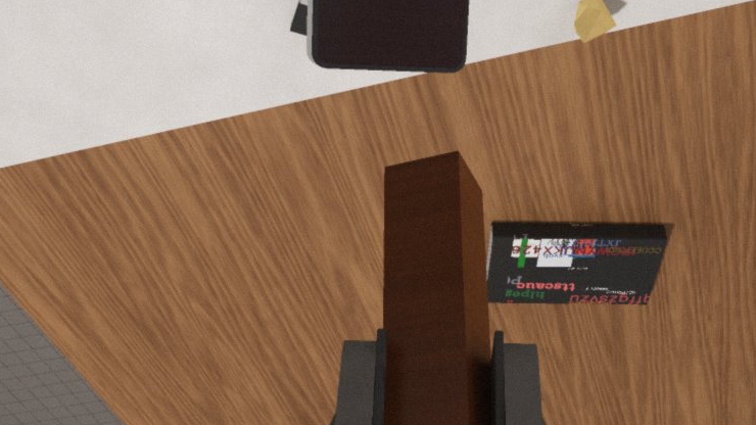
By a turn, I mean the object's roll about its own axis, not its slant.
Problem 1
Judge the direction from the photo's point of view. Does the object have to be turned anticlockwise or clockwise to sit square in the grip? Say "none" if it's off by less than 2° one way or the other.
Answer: Clockwise
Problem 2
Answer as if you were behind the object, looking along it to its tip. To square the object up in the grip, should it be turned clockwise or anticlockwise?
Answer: Clockwise
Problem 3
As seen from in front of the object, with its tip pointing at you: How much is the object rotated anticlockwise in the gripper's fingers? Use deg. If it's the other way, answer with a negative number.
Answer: -19.8
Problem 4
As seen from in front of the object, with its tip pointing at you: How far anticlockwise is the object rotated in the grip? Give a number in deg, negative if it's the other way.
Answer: -19.8
